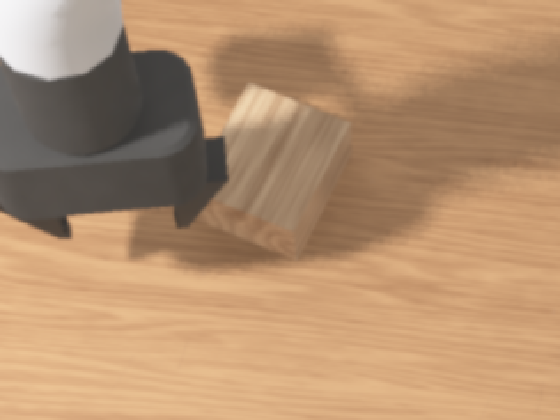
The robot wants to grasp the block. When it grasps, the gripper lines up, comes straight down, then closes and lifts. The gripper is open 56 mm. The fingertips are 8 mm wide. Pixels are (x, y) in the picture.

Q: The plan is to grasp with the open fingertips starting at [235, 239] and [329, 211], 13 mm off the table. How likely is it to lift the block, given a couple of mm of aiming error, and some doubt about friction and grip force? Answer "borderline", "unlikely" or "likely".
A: unlikely
